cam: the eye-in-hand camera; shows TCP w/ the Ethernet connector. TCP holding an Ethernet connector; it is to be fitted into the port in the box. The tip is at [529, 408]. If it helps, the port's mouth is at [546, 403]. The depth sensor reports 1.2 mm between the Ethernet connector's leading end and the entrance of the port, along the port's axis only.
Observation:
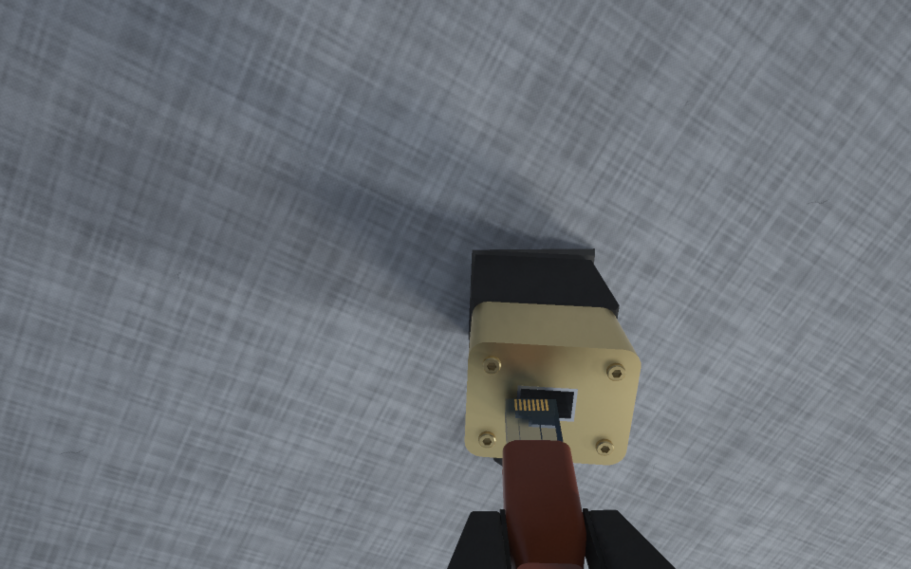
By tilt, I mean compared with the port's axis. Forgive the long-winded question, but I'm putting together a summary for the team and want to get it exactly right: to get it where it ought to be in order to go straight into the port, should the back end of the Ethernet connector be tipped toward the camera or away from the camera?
Toward
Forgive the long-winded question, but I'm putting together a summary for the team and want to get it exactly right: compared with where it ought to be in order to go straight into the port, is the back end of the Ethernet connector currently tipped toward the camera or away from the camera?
Away
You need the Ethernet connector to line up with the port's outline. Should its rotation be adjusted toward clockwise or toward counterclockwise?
It should be adjusted toward clockwise.
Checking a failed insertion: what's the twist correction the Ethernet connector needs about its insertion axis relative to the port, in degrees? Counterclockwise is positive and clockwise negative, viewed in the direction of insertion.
-3°
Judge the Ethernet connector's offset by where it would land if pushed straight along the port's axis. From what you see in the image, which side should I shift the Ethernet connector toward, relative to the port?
The right
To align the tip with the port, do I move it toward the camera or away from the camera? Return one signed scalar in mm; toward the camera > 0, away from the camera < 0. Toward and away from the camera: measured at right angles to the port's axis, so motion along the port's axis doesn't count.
0.1
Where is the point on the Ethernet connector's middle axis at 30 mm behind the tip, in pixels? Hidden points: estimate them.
[542, 524]
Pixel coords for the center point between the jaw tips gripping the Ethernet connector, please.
[543, 523]
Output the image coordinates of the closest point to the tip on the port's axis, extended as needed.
[546, 406]
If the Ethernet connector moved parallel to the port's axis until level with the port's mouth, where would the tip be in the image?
[529, 405]
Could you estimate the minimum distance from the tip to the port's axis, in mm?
3.9 mm
